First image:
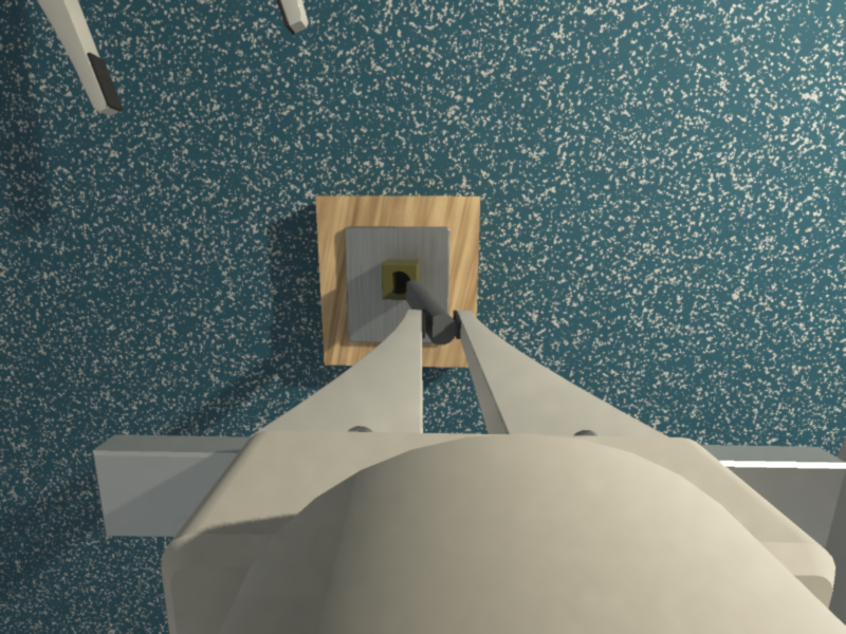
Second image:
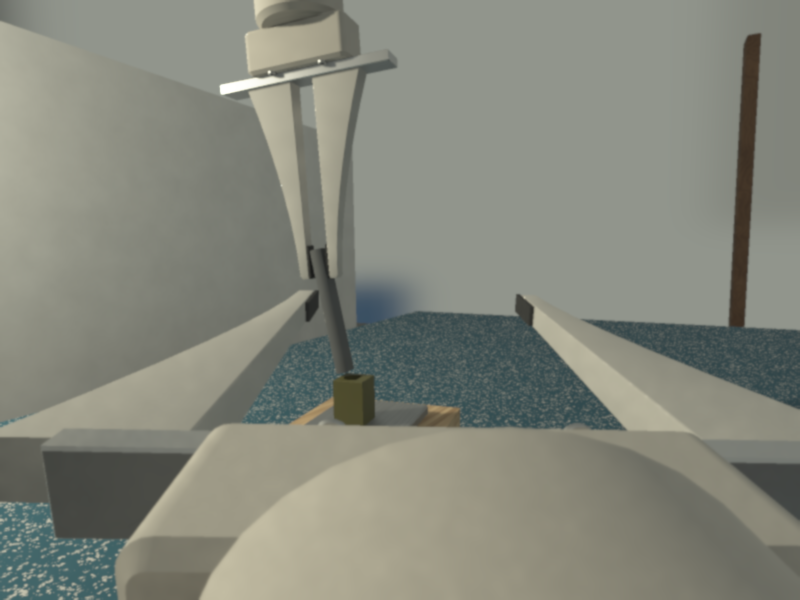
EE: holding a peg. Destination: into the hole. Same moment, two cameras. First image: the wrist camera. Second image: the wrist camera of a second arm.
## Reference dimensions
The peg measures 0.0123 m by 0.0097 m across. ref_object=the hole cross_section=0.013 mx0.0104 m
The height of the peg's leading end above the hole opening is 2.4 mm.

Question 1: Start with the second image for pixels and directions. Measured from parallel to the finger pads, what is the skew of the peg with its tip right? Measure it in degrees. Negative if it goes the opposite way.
9

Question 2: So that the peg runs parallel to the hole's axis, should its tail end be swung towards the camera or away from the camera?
Towards

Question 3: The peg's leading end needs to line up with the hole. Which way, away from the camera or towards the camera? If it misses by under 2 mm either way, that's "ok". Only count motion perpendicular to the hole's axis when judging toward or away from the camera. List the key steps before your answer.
Tip at [345, 371], hole at [354, 377]
Gap along the axis ≈ 2.4 mm
Pushed straight in, it lands at [345, 374]
Its miss has a component of 2.9 px away from the camera
Scale that way ≈ 0.4 px/mm
Offset = 2.9 / 0.4 = 7.2 mm
Answer: Towards

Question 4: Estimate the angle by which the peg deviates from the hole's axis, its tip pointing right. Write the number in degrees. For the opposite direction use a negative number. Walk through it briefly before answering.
Tip at [345, 371]
50 mm back along its center line: [329, 294]
If it were straight, that would be at [343, 292]
The difference has a component of 14.9 px left
At about 1.61 px/mm, that's 14.9 / 1.61 = 9.3 mm
Its tail end leans asin(9.3 / 50) = 11° that way, so its tip points right
Answer: 11
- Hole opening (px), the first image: [399, 282]
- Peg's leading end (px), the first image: [412, 291]
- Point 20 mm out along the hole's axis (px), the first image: [395, 289]
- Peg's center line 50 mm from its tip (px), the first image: [428, 312]
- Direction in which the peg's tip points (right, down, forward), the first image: [-0.16, -0.24, 0.96]
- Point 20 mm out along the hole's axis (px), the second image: [353, 345]
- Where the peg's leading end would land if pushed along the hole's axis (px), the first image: [412, 290]
